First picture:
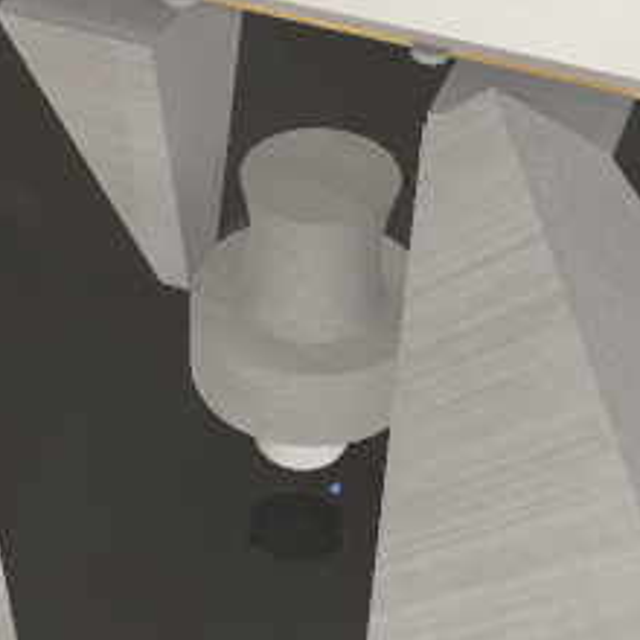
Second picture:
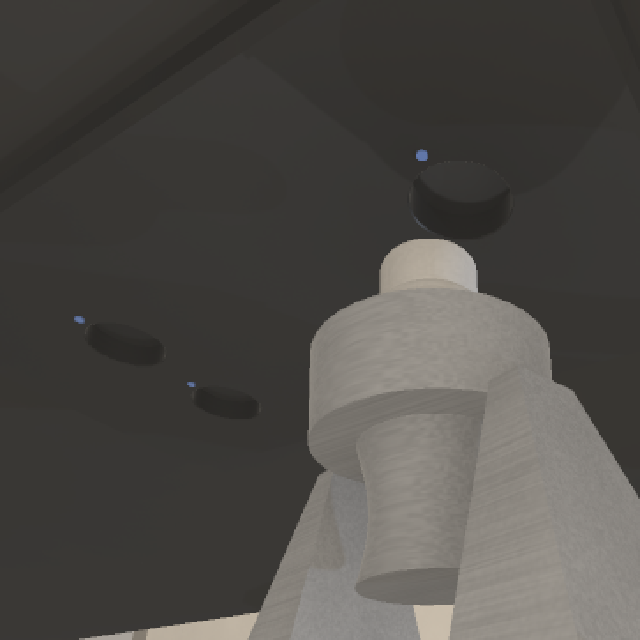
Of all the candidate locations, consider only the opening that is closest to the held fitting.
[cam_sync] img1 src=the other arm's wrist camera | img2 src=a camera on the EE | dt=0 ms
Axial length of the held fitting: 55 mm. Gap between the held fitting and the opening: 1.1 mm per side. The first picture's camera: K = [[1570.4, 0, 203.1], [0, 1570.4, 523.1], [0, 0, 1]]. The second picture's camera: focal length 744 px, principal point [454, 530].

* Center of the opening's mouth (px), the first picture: [295, 525]
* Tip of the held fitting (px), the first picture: [301, 437]
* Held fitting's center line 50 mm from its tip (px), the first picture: [318, 204]
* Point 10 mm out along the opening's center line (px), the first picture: [298, 483]
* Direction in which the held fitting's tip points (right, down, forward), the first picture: [0.00, 0.66, 0.75]
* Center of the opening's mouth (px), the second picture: [460, 203]
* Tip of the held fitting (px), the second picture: [428, 269]
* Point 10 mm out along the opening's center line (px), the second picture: [457, 248]
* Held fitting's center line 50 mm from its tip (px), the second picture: [435, 553]
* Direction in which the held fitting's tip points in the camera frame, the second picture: [-0.03, -0.95, 0.30]
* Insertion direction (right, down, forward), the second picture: [0.05, -0.94, 0.34]
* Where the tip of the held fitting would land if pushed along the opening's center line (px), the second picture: [434, 193]
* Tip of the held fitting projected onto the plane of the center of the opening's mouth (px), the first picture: [296, 505]
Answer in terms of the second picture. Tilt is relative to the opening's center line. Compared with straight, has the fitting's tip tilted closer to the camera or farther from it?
Closer to the camera.
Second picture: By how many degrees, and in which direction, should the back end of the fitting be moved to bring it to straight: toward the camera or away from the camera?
2°, toward the camera
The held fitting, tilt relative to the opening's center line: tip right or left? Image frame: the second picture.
Left
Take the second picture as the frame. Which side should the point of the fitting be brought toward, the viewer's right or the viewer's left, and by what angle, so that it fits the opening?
The viewer's right, 5°
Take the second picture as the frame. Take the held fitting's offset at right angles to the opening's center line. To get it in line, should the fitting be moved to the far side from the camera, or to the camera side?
To the far side from the camera, 1.7 mm.
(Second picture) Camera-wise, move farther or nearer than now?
Farther
